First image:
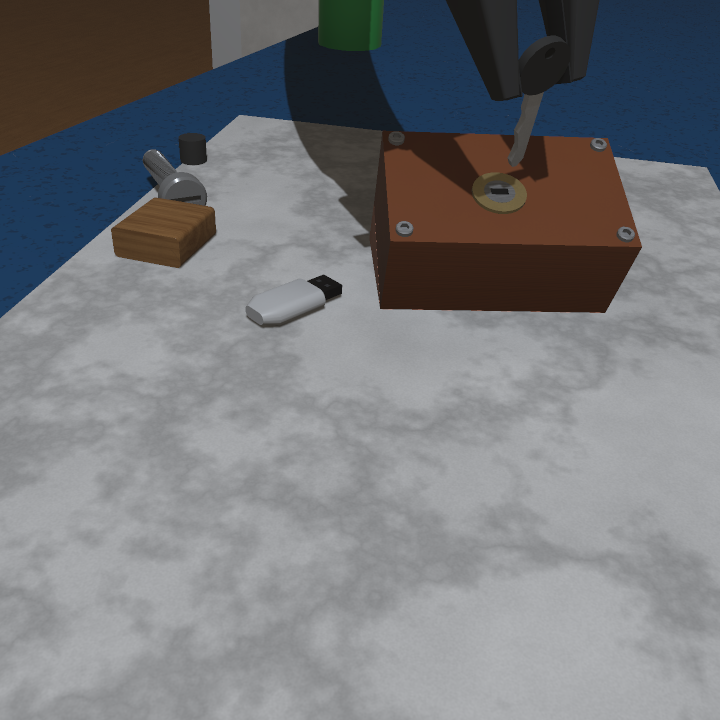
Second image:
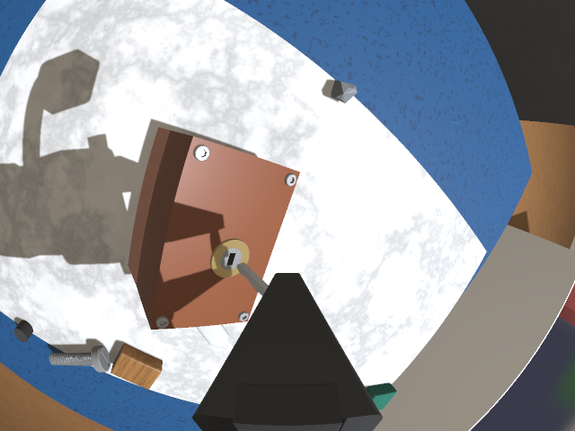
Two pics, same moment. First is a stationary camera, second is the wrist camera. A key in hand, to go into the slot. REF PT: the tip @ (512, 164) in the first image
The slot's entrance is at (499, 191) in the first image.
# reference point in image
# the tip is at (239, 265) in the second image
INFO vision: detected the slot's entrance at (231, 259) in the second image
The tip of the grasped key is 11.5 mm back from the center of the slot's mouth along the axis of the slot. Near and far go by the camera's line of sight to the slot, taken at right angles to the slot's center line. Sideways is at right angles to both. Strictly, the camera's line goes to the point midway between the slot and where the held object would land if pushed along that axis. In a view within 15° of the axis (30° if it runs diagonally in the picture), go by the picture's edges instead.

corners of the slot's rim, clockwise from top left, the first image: (490, 188), (507, 188), (509, 194), (491, 194)
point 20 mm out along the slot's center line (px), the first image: (511, 151)
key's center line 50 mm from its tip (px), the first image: (548, 44)
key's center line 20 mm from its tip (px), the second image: (262, 289)
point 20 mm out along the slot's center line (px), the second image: (251, 279)
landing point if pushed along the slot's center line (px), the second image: (228, 254)
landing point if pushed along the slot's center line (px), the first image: (505, 186)
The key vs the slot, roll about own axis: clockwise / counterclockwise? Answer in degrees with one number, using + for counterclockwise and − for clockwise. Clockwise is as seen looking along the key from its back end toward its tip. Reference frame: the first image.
25
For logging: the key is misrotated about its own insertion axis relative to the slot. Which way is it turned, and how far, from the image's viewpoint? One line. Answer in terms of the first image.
counterclockwise 25 degrees
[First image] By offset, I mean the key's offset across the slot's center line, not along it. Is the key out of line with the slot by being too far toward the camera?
No
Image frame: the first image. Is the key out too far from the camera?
Yes
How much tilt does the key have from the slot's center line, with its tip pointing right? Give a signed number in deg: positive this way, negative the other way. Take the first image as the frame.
0
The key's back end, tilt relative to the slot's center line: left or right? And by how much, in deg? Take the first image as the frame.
0°
